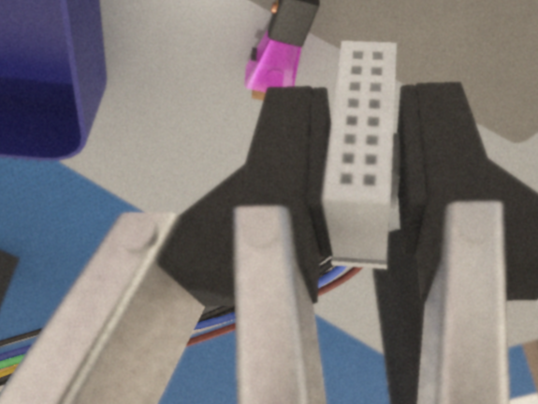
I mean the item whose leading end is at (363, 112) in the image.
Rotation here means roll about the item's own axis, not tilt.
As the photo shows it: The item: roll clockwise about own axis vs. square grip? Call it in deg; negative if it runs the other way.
5

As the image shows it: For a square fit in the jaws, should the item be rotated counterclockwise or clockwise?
Counterclockwise

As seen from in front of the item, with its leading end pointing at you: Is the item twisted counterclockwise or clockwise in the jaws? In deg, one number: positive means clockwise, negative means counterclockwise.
5
